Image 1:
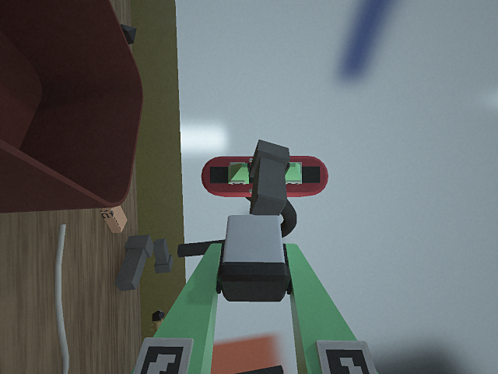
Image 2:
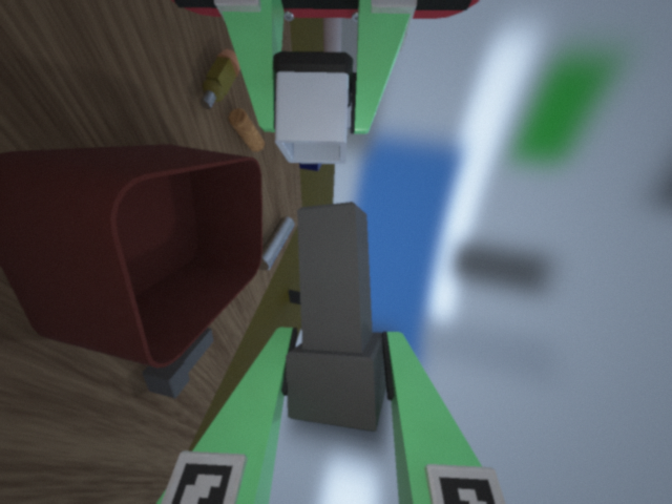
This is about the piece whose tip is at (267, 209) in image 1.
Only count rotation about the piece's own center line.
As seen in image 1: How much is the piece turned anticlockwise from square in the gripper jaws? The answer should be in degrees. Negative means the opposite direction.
-16

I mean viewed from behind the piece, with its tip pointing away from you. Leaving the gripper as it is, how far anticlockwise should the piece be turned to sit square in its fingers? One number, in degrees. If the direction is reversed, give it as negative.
-16

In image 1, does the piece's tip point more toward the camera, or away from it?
toward
